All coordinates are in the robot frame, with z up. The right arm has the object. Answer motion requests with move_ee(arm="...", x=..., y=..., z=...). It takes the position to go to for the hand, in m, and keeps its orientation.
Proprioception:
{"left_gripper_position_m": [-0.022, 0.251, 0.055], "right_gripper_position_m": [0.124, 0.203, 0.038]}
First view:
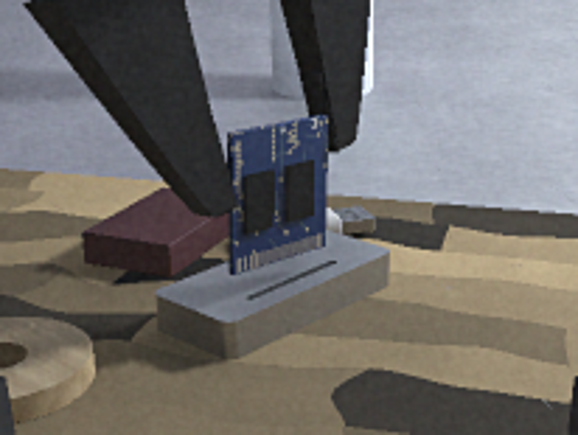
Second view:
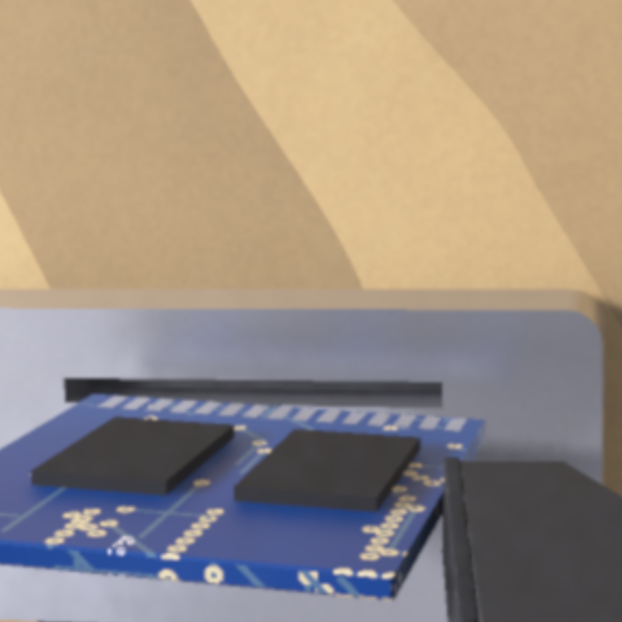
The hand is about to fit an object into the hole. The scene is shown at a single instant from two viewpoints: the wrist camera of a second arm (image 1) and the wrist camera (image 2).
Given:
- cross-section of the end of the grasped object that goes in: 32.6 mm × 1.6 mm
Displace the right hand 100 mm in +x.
move_ee(arm="right", x=0.224, y=0.203, z=0.038)
